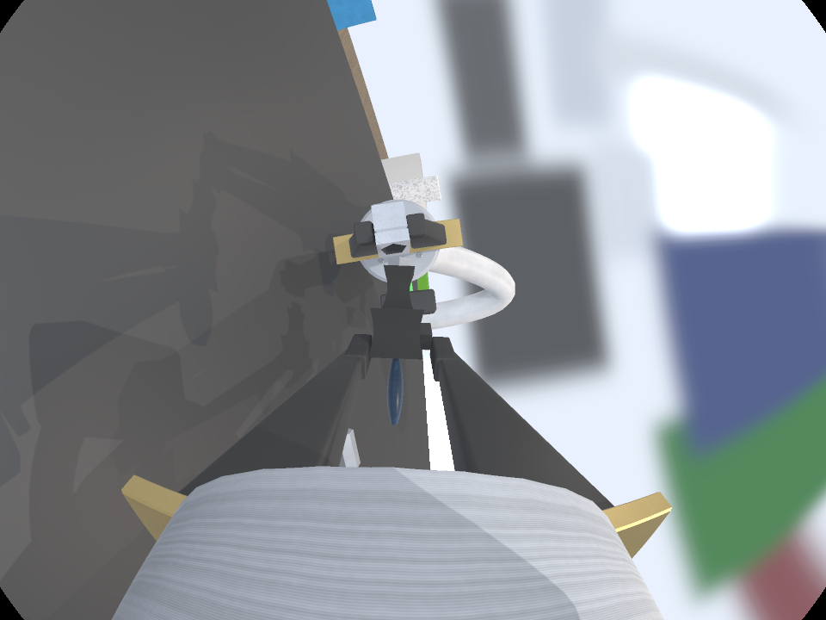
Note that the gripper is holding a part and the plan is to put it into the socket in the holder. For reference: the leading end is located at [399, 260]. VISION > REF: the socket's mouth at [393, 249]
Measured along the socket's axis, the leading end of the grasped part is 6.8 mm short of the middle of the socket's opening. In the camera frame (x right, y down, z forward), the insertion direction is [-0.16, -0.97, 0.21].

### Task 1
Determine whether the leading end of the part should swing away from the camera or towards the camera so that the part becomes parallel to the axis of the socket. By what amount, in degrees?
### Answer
Away, 3.7°

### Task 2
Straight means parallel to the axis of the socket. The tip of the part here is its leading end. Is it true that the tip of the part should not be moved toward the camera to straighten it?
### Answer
Yes

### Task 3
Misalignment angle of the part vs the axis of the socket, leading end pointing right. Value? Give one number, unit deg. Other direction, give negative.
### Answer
11.0

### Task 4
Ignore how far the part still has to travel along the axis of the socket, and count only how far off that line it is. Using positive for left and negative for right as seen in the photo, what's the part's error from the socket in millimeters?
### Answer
-2 mm

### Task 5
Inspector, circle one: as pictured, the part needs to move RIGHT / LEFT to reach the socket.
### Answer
Left

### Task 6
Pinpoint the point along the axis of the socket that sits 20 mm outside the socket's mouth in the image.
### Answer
[399, 286]

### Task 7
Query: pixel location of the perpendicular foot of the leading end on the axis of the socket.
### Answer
[395, 261]

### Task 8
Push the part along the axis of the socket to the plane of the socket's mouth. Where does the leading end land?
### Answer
[397, 248]
